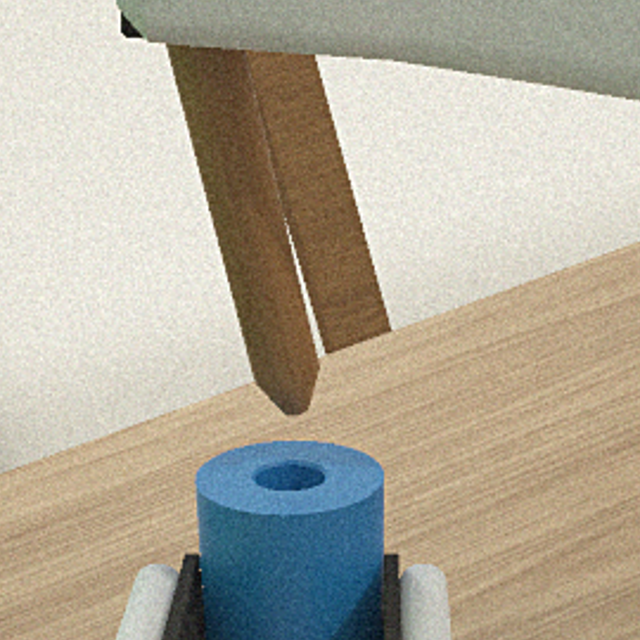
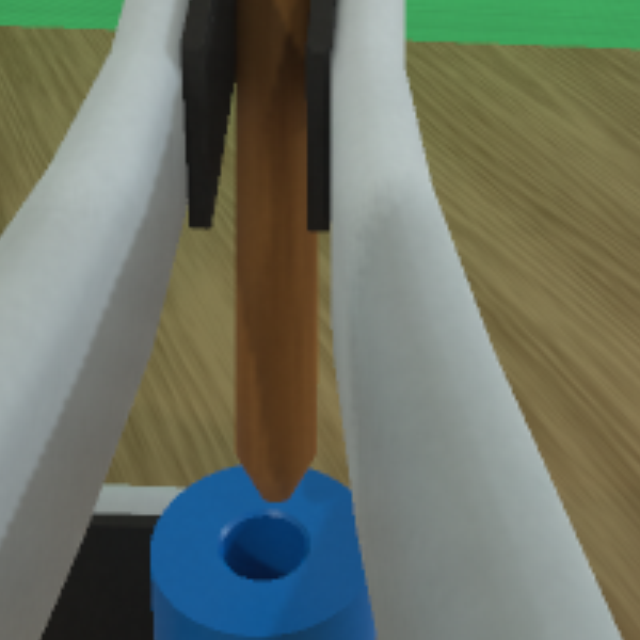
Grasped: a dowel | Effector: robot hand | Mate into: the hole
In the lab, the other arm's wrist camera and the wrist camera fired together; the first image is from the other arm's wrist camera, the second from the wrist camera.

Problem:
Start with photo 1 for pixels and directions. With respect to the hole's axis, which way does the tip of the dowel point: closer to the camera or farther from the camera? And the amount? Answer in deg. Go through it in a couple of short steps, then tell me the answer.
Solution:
If it were straight, the dowel would be seen about 70° from end-on
It's seen about 70° from end-on
Its tail end leans 70 - 70 = 0°
Answer: 0°
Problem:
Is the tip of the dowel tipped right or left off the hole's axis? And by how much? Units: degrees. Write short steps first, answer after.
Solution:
Tip at (296,410)
20 mm back along its center line: (232,156)
If it were straight, that would be at (288,150)
The difference has a component of 56.3 px left
At about 13.89 px/mm, that's 56.3 / 13.89 = 4.1 mm
Its tail end leans asin(4.1 / 20) = 12° that way, so its tip points right
Answer: right, 12°
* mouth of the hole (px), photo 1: (289,475)
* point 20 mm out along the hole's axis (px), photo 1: (281,224)
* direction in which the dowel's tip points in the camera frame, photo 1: [0.20, 0.87, 0.45]
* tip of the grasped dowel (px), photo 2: (276,494)
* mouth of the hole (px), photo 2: (263,544)
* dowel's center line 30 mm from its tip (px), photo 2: (277,56)
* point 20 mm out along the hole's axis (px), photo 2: (259,303)
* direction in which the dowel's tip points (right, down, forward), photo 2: [-0.02, 0.97, 0.23]
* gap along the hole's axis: 5.1 mm
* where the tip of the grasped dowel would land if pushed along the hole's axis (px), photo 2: (277,552)
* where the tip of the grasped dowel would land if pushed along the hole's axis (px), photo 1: (298,470)
